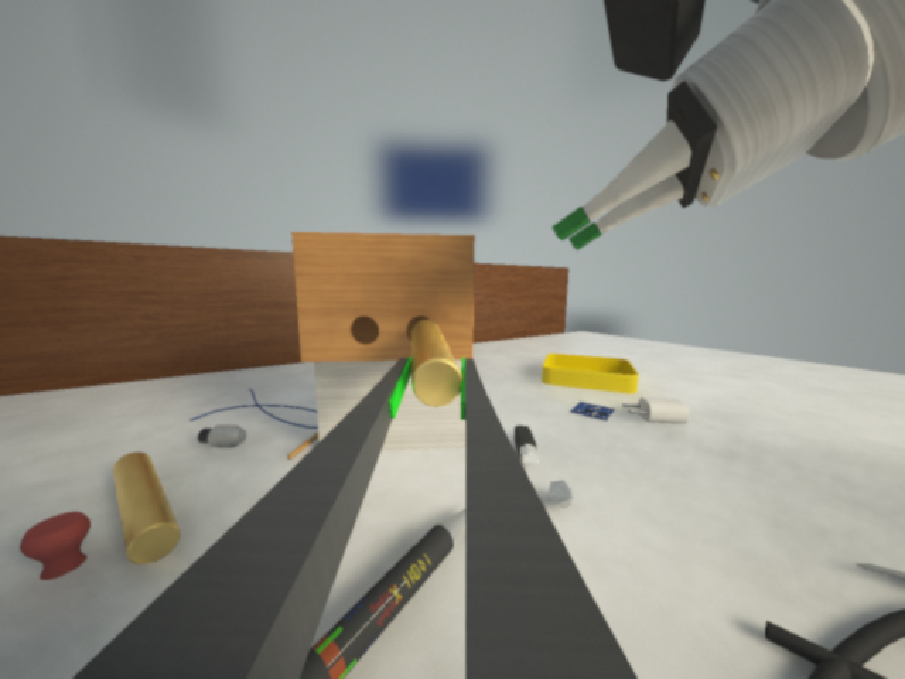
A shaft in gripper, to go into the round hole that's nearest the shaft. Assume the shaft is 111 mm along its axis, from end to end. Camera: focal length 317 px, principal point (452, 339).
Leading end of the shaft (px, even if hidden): (426, 333)
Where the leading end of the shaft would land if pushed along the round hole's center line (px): (426, 332)
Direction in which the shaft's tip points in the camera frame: [-0.12, -0.20, 0.97]
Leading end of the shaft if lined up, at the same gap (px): (420, 330)
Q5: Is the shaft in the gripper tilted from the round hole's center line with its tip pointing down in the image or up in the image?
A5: Up
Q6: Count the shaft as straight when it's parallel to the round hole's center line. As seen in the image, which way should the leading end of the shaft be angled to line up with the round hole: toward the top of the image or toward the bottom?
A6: bottom
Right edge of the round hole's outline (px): (435, 330)
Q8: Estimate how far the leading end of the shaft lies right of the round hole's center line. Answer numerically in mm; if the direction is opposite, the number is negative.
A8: +4.1
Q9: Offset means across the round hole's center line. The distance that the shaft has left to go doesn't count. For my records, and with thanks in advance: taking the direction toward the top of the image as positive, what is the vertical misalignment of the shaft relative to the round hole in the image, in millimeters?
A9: -1.6 mm
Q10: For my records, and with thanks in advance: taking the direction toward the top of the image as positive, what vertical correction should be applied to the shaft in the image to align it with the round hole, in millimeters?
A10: +1.6 mm
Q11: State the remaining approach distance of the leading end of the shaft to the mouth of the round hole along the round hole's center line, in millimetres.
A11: Unclear when looking along the axis: probably 0 to 6 mm. A look from the side would settle it.
